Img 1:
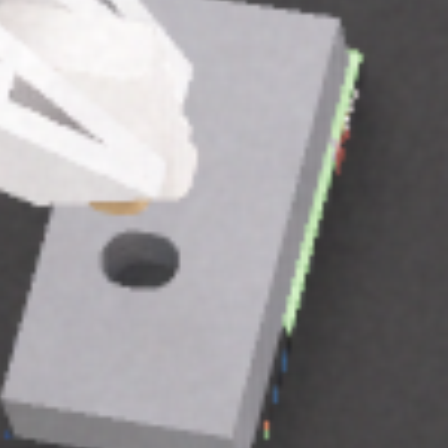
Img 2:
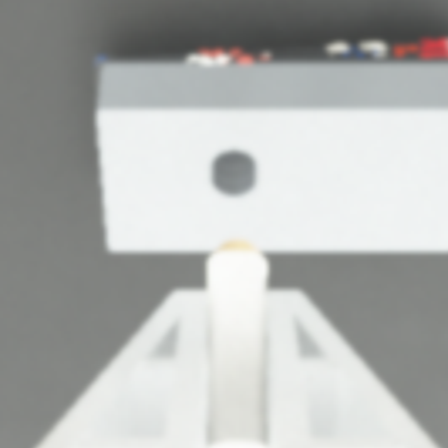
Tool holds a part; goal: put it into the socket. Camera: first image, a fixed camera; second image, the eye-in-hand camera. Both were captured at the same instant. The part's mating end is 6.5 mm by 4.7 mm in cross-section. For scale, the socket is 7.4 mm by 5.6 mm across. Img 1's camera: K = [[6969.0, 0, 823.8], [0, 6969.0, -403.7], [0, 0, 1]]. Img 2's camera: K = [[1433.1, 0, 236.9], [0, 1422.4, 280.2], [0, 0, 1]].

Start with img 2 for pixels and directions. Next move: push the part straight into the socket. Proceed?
Yes. It's lined up and straight, so slide it straight in.
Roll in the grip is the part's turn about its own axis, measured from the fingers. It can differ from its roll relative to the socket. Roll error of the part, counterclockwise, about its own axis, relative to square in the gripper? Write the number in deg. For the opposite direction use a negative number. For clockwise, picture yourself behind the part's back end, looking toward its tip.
0.0
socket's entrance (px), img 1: [140, 260]
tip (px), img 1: [118, 191]
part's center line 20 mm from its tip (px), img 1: [89, 99]
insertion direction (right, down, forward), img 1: [0.05, 0.48, 0.87]
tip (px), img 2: [237, 258]
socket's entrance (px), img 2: [234, 173]
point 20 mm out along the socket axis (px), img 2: [234, 290]
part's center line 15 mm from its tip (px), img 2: [237, 358]
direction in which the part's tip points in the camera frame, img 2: [0.00, -0.70, 0.71]
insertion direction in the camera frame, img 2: [0.00, -0.70, 0.72]
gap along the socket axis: 14.9 mm
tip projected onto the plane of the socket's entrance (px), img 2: [236, 173]
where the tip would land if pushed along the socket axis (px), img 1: [141, 257]
